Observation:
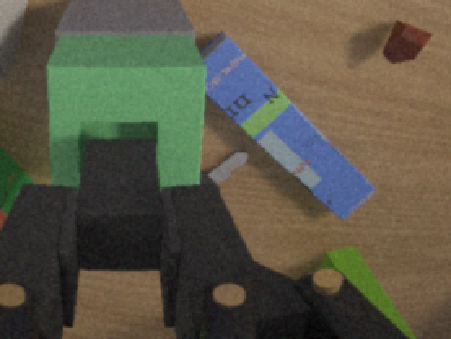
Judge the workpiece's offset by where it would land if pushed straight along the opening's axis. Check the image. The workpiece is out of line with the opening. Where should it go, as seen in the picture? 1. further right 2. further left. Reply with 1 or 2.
2

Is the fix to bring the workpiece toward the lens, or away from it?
Toward the lens, 1.5 mm.

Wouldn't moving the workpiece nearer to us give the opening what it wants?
Yes
